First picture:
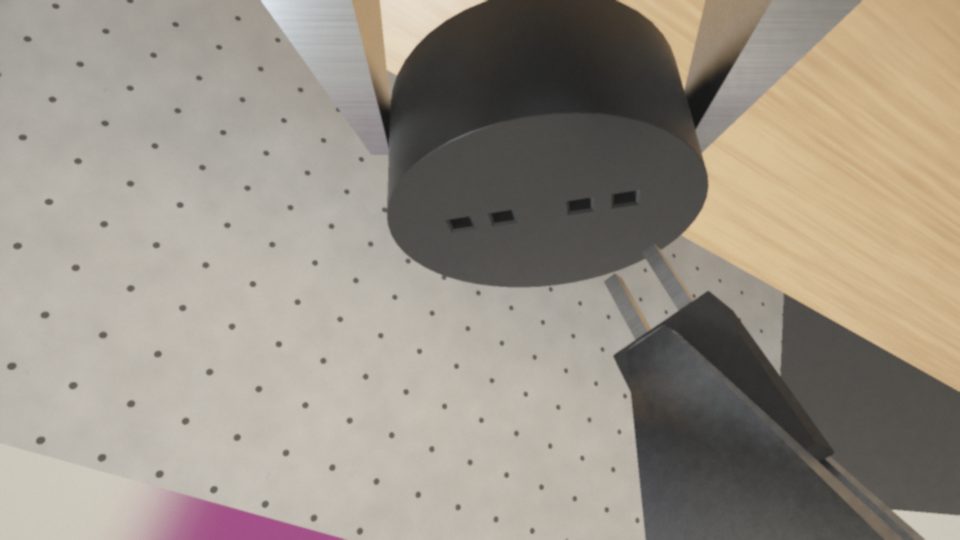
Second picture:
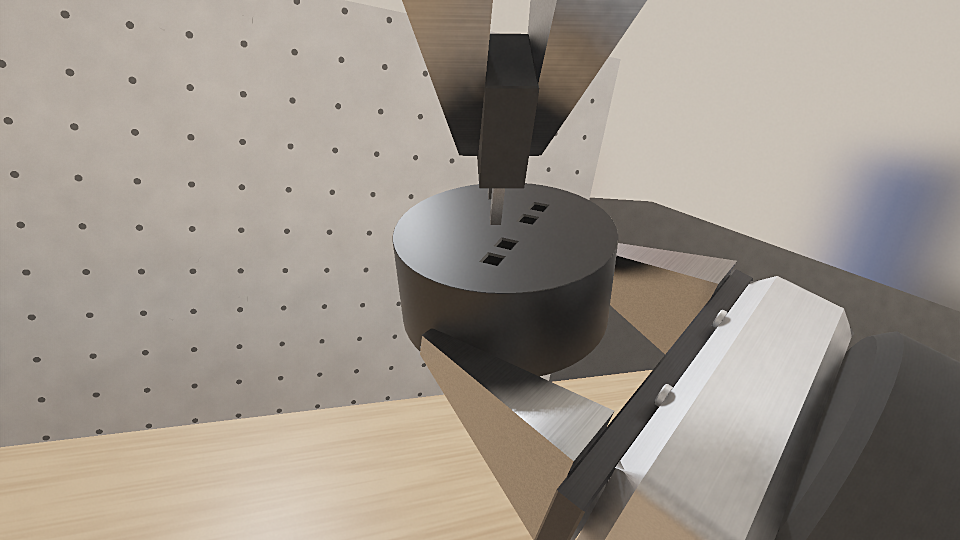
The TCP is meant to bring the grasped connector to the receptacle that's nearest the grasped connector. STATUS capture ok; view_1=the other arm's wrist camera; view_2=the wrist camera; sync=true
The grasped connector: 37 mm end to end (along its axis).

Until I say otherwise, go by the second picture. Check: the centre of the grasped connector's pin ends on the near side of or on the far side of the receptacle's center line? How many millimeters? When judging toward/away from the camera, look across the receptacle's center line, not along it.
Near side, 2.7 mm
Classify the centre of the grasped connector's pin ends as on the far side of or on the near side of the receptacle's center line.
Near side
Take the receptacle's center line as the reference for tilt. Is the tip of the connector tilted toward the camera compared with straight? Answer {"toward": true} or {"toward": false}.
{"toward": false}
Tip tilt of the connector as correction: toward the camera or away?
As correction, the tip should be tilted 19° toward the camera.
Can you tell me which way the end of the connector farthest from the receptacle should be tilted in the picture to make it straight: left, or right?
Left
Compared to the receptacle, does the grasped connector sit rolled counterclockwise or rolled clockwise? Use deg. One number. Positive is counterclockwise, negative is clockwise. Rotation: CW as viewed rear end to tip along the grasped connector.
29
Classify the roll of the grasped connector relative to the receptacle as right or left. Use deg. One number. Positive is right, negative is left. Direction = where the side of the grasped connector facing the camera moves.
29
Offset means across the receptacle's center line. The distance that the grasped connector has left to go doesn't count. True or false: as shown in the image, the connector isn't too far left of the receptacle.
False
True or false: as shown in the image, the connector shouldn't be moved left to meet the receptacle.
True
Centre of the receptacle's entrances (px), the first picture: (602, 203)
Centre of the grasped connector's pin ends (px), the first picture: (631, 265)
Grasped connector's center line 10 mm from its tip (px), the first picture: (659, 311)
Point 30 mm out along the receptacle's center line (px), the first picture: (630, 364)
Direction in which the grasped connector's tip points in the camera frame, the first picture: [-0.25, -0.72, 0.65]
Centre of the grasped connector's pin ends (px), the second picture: (494, 208)
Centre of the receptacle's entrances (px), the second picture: (499, 251)
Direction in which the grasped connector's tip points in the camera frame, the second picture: [-0.04, 0.61, 0.79]
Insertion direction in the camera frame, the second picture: [0.03, 0.83, 0.55]
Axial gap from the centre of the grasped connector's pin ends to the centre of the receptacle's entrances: 13.1 mm
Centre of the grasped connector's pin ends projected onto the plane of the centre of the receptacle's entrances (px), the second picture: (494, 256)
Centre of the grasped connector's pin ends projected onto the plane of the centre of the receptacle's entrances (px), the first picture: (619, 200)
